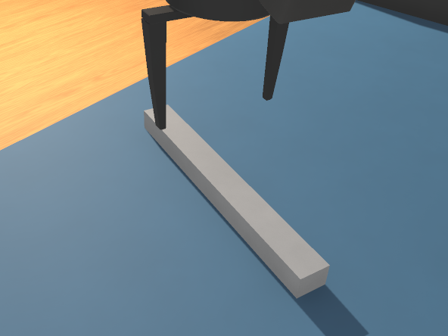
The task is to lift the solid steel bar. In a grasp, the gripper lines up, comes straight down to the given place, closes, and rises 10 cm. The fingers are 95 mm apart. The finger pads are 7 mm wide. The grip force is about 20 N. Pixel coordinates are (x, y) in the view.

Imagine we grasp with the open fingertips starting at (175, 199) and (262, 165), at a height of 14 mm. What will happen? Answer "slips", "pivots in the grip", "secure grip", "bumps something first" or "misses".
secure grip
